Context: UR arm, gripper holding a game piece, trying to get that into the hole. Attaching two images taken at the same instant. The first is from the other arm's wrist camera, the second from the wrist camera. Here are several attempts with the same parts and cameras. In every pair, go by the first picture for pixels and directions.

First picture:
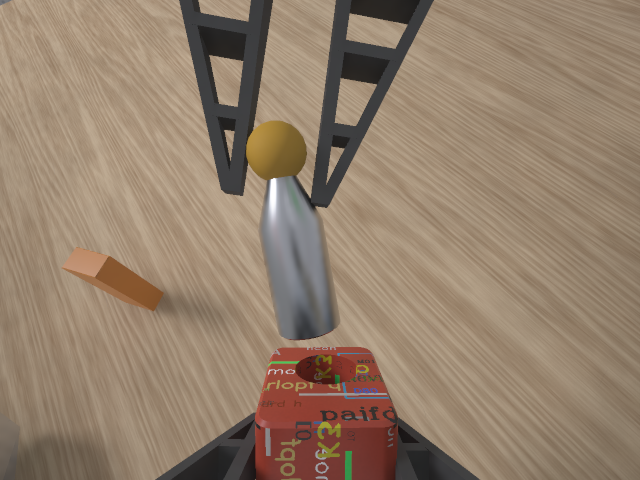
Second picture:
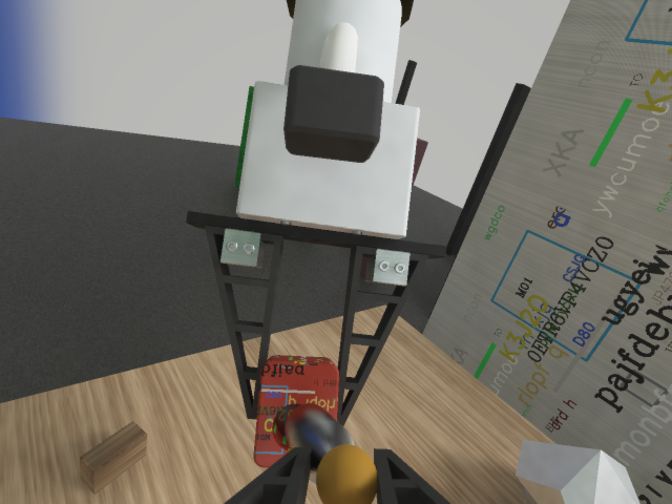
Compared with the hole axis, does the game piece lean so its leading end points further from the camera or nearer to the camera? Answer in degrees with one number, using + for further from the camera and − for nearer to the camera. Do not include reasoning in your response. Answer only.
1
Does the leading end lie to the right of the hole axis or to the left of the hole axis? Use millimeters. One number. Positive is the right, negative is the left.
-5.2
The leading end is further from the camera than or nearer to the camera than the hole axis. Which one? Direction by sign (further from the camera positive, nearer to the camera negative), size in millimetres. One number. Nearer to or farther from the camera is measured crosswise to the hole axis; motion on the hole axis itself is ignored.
-4.3
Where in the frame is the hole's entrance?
(326, 368)
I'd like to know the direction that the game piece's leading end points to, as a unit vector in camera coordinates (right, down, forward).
[0.17, 0.98, 0.13]
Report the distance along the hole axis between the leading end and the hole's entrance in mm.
15.2 mm

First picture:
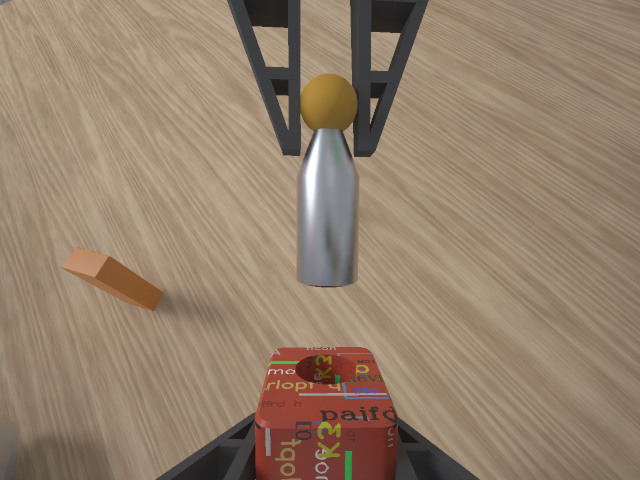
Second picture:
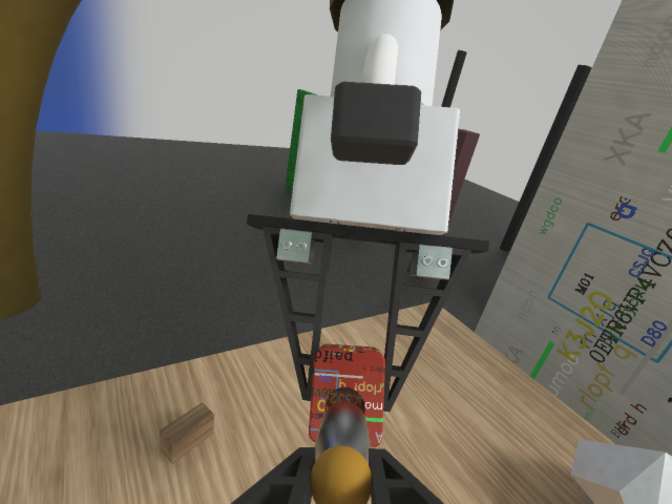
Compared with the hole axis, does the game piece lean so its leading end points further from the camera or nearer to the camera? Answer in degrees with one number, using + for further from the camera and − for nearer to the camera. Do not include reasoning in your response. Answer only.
0
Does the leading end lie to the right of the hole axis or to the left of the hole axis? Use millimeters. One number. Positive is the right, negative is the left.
0.0
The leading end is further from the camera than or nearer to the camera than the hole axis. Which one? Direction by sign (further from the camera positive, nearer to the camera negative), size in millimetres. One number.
0.0
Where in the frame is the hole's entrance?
(326, 368)
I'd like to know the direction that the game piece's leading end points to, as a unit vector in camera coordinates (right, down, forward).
[-0.01, 0.99, 0.11]
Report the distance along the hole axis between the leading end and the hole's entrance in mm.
28.7 mm
